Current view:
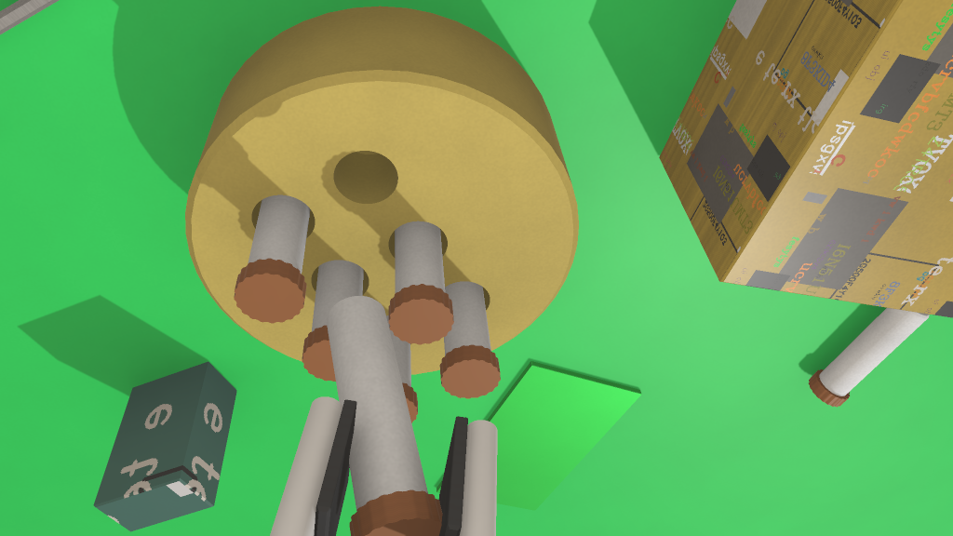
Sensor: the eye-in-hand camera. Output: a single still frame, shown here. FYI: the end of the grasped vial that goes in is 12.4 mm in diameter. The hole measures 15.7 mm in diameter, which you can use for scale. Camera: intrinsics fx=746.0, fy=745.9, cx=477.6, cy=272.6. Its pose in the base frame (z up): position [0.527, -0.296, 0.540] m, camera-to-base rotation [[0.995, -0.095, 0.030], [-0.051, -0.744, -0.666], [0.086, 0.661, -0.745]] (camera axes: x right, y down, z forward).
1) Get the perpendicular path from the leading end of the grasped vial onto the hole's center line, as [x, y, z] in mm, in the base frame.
[2.2, 7.1, 0.0]
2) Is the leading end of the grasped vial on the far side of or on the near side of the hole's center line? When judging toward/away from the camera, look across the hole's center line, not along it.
Far side
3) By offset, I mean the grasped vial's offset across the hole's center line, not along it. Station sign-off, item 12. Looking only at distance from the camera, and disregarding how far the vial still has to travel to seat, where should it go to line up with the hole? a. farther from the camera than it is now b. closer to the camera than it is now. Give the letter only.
b
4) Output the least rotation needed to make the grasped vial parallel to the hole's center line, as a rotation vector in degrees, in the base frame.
[-4, -10, 0]
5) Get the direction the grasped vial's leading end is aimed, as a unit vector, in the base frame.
[-0.17, 0.07, -0.98]
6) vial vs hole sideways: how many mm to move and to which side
1 mm, right
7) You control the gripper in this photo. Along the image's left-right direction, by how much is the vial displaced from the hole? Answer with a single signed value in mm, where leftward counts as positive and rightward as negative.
+1 mm
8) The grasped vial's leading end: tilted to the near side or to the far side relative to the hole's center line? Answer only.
Near side
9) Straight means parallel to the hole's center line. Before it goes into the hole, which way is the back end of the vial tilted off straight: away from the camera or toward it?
The back end is tilted 2° away from the camera.
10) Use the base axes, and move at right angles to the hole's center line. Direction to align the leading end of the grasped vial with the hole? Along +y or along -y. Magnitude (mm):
+y, 7 mm
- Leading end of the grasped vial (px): (355, 314)
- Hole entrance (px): (366, 178)
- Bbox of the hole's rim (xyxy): [333, 150, 398, 203]
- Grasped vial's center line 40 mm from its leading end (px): (388, 479)
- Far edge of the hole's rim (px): (364, 203)
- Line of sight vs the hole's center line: 34 degrees
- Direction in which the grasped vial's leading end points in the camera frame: [-0.26, -0.68, 0.68]
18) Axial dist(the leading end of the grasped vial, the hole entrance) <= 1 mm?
No
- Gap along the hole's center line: 40 mm
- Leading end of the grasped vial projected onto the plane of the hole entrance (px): (361, 202)
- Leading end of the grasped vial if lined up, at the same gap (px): (360, 288)
